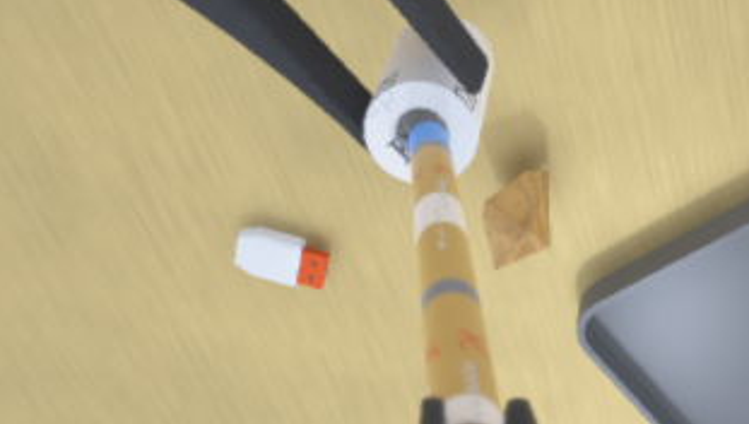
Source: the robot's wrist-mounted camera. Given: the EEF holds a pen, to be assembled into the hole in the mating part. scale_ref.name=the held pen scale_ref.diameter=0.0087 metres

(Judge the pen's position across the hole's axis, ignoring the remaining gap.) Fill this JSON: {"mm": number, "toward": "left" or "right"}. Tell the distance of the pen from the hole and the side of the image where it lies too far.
{"mm": 2, "toward": "right"}
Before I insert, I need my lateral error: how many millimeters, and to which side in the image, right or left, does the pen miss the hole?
2 mm, right
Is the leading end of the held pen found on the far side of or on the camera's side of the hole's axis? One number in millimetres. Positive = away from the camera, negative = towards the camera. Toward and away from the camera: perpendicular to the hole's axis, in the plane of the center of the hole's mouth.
-1
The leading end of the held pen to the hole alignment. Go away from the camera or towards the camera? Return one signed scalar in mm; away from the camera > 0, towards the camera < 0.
1
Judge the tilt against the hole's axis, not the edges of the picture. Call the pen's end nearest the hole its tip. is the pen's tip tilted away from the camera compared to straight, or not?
yes
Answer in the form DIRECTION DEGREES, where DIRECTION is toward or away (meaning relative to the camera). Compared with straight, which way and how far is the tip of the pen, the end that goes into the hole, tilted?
away 16
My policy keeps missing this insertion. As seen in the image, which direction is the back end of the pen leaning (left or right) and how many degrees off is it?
Right, 6 degrees
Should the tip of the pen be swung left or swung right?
It should be swung right.
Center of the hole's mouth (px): (420,134)
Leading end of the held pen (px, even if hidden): (428,140)
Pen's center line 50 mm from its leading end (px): (438,217)
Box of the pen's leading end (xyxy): [413, 125, 443, 154]
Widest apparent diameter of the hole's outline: 53 px
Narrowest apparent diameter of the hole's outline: 47 px
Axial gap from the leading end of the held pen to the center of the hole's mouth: 2 mm
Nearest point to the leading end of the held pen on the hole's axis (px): (419,139)
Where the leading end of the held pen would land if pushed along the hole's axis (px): (429,134)
